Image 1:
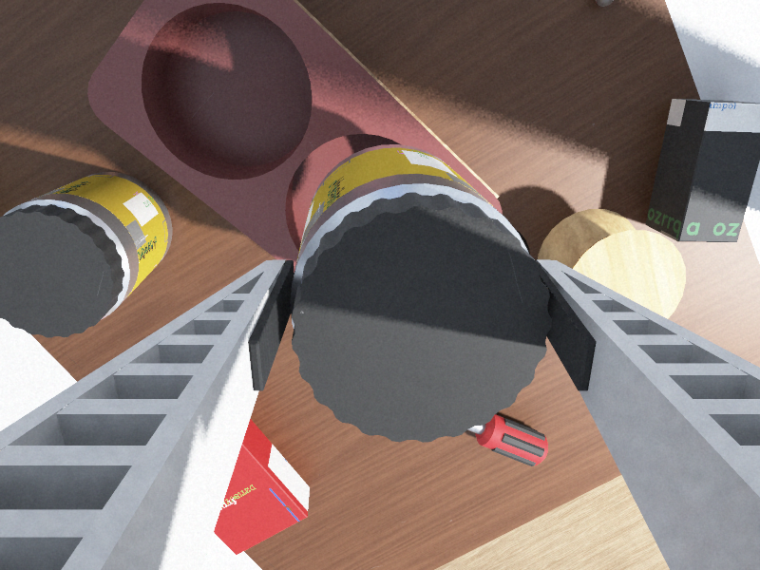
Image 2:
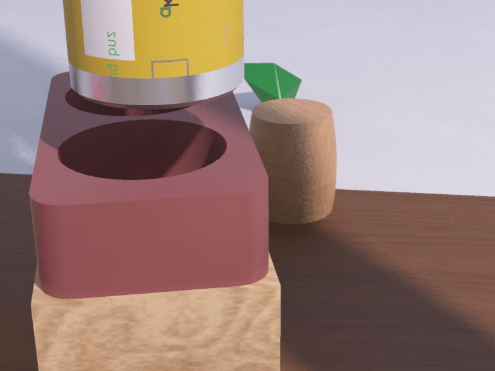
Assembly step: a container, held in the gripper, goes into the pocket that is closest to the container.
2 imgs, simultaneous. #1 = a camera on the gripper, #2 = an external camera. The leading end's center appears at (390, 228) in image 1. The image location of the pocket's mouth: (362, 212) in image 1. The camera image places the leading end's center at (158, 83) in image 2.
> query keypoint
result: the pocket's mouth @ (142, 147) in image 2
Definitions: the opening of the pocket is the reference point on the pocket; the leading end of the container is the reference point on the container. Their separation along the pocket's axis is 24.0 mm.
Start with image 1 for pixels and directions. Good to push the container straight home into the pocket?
No. Shift the container 8.8 mm to the left. Then guide it straight in.
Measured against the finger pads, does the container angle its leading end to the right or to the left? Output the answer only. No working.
Left
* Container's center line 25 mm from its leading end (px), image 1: (397, 251)
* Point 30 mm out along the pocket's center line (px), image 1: (365, 234)
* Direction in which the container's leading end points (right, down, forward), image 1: [-0.07, -0.37, 0.93]
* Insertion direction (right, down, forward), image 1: [-0.07, -0.37, 0.93]
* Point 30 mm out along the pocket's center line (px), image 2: (137, 61)
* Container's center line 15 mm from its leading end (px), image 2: (155, 38)
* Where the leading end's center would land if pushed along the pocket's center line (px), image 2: (161, 152)
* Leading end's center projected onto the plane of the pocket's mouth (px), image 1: (385, 211)
